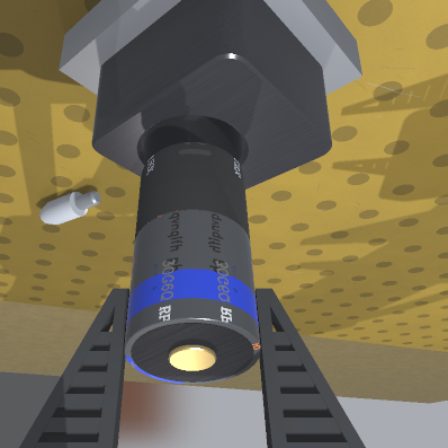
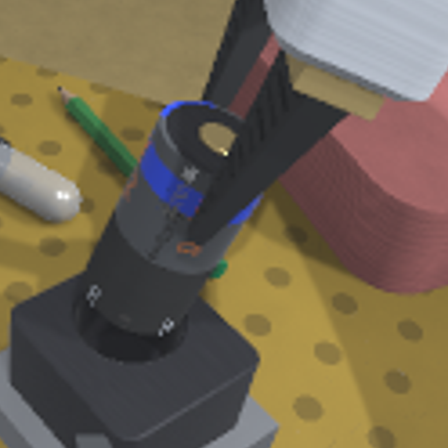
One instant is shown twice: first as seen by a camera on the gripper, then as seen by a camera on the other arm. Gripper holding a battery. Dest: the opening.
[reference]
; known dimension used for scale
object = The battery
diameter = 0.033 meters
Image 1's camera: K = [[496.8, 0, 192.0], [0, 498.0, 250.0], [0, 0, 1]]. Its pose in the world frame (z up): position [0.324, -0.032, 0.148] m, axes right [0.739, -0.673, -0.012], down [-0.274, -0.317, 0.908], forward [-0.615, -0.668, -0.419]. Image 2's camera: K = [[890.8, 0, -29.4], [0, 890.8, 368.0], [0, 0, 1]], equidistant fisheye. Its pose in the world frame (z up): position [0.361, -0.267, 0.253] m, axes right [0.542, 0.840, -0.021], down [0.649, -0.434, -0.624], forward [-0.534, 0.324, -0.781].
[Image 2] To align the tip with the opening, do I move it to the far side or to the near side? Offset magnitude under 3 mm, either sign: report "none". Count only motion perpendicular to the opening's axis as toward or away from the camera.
none
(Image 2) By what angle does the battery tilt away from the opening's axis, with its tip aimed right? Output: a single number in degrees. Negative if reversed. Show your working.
Tip at (134, 291)
50 mm back along its center line: (202, 171)
If it were straight, that would be at (155, 159)
The difference has a component of 48.9 px right
At about 3.82 px/mm, that's 48.9 / 3.82 = 12.8 mm
Its tail end leans asin(12.8 / 50) = 15° that way, so its tip points left
Answer: -15
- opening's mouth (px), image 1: (192, 152)
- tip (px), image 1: (192, 182)
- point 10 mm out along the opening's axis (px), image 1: (192, 178)
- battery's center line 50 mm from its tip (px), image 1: (192, 316)
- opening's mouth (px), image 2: (129, 317)
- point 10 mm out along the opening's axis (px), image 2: (133, 295)
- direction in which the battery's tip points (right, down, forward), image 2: [-0.23, 0.57, 0.79]
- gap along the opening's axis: 11.8 mm
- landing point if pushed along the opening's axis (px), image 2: (130, 317)
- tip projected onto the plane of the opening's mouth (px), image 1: (192, 152)
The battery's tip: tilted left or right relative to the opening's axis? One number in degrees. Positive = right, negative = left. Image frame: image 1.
-1
